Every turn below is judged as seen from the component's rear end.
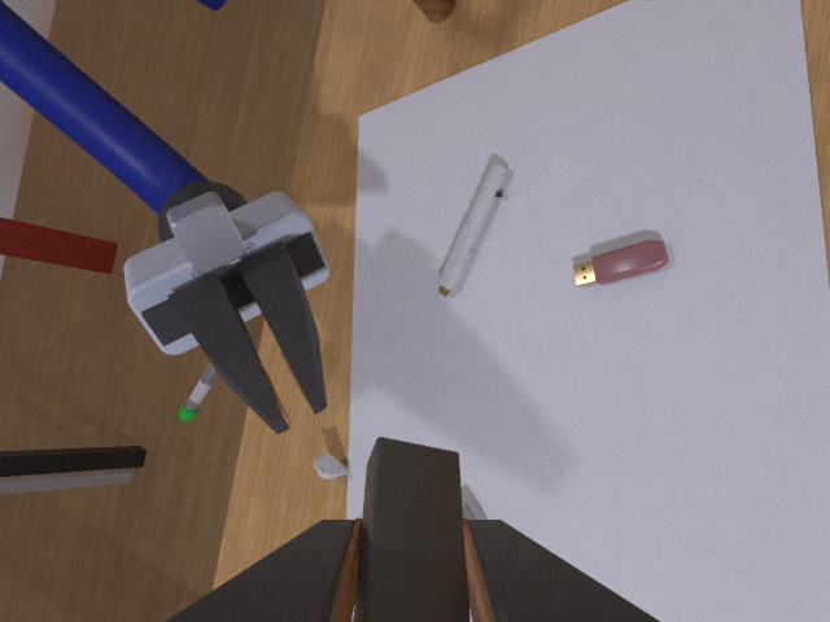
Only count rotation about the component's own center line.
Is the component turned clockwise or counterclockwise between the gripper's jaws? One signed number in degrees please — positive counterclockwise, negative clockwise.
-16

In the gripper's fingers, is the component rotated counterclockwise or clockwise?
Clockwise
